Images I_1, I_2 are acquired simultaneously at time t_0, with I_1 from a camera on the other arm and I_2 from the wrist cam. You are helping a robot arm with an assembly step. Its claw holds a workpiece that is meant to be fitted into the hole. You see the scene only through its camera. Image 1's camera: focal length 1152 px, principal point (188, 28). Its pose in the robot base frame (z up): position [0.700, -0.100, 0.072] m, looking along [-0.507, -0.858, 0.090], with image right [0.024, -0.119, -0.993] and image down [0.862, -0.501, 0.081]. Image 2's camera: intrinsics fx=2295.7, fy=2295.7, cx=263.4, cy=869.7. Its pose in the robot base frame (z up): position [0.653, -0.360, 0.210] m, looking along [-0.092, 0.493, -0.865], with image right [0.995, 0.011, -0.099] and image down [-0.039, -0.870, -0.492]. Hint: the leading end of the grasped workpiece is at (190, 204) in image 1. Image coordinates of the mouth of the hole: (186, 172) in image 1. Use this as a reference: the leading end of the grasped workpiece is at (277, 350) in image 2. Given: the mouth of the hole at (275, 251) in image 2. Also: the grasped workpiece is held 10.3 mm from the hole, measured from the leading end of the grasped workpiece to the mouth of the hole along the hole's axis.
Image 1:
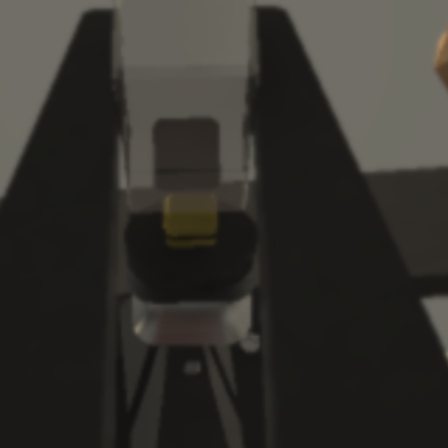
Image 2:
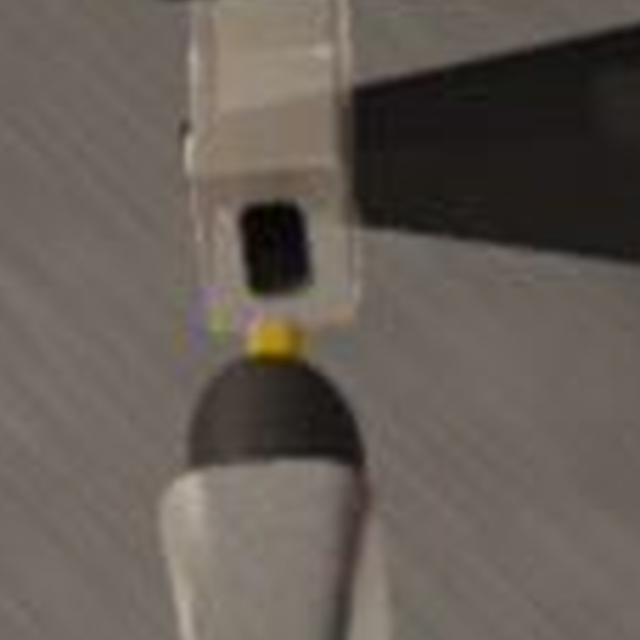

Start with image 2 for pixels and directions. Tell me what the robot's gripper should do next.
It's lined up and straight, so guide it straight in.
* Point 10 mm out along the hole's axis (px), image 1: (187, 203)
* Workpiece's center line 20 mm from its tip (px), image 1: (191, 255)
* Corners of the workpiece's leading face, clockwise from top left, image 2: (252, 318), (293, 315), (302, 382), (261, 385)
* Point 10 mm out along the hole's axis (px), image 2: (276, 343)
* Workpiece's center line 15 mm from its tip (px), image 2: (277, 502)
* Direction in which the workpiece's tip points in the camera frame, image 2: [0.00, -0.81, 0.59]
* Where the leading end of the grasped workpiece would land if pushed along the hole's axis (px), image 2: (277, 256)
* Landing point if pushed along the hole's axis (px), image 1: (190, 172)
